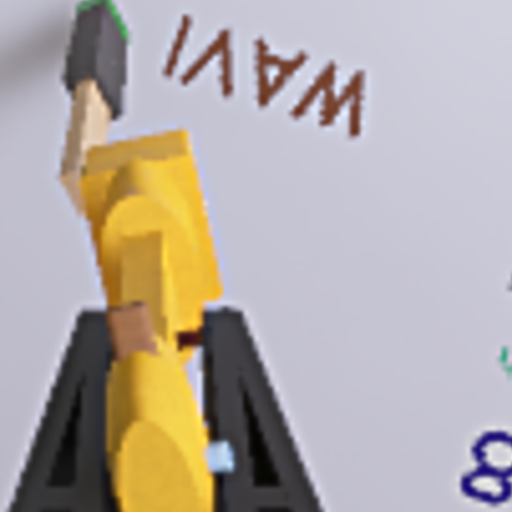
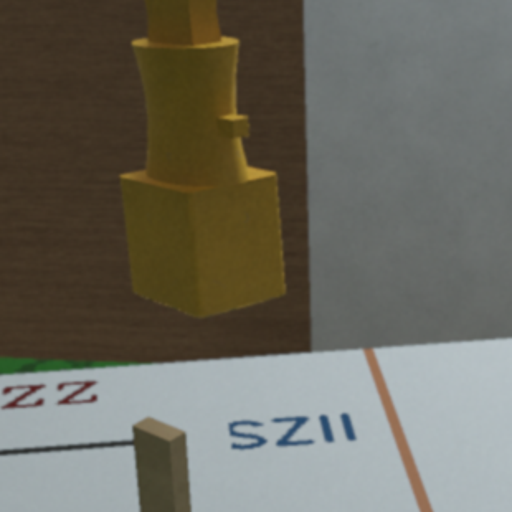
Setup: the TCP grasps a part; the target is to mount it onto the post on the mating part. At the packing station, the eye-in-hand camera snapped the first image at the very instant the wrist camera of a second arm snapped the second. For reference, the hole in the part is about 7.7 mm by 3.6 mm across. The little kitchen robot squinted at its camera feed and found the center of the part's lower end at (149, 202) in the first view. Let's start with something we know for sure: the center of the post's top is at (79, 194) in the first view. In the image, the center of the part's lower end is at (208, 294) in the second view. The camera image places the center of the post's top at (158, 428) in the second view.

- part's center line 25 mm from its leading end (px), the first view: (151, 256)
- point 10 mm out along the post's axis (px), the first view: (76, 220)
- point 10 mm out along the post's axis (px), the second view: (153, 365)
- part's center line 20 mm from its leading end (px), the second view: (194, 154)
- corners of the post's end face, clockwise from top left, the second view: (131, 425), (148, 416), (186, 431), (169, 441)
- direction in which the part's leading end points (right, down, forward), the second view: [0.07, 0.94, 0.32]
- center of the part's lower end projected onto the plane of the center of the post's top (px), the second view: (214, 395)
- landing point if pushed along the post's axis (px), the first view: (149, 160)

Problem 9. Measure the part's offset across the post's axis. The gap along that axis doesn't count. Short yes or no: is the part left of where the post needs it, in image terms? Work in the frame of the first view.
No

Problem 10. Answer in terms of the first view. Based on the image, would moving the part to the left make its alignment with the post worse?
No

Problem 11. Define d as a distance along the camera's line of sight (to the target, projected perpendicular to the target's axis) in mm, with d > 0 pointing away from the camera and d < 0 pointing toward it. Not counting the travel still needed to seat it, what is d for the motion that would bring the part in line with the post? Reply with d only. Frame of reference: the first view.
6

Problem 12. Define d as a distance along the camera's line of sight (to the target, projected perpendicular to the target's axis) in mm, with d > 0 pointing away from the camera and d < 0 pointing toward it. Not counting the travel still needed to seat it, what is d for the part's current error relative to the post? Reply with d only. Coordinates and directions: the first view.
-6

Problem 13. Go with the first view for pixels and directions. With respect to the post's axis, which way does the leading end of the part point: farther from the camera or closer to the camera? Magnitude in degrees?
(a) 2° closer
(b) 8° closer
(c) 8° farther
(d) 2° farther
c

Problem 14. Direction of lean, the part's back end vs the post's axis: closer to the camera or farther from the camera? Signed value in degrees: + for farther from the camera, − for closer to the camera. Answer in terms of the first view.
-8

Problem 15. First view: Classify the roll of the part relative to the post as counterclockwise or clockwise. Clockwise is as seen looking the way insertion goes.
clockwise

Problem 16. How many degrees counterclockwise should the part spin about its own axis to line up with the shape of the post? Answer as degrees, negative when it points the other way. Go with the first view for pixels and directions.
14

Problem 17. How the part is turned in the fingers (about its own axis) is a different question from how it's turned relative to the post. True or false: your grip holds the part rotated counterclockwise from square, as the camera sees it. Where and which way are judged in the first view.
True

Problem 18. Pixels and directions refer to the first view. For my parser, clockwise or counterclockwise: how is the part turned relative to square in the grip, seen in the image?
counterclockwise
